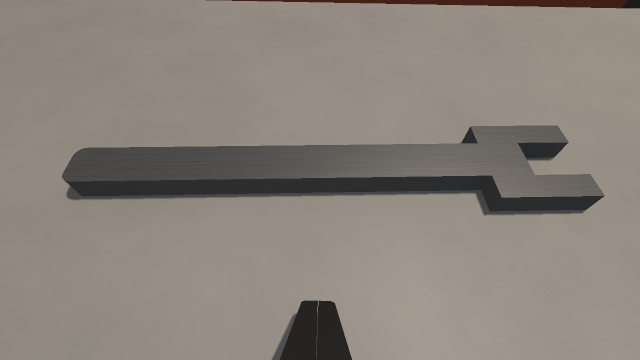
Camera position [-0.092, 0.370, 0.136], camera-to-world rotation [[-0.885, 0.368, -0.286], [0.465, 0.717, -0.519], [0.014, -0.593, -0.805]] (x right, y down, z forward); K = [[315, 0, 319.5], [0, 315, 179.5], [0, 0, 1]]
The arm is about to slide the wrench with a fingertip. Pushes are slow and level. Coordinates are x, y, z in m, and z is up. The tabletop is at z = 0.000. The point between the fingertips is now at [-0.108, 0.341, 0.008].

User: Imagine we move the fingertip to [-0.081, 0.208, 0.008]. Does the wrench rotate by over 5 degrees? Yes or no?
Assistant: Yes
